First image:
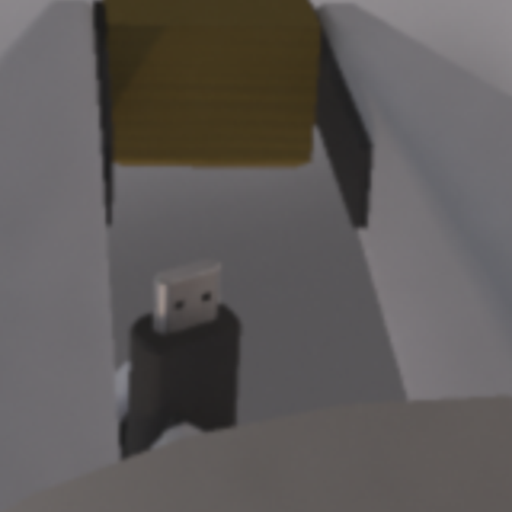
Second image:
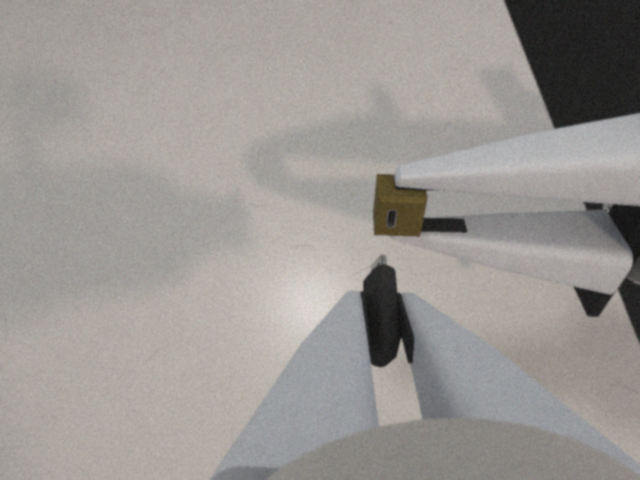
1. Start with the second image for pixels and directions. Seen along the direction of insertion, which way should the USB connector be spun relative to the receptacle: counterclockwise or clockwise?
It should be spun counterclockwise.

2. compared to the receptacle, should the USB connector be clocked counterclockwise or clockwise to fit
counterclockwise

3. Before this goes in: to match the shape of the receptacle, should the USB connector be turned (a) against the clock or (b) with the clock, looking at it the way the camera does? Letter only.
a

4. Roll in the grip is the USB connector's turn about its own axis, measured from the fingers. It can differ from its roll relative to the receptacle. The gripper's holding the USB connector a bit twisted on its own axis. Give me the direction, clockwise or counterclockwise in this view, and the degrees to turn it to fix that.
Counterclockwise, 28°

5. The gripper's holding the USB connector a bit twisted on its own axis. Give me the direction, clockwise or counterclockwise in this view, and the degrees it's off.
Clockwise, 28°

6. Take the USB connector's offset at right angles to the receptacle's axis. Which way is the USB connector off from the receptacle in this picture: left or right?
left

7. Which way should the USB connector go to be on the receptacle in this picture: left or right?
right
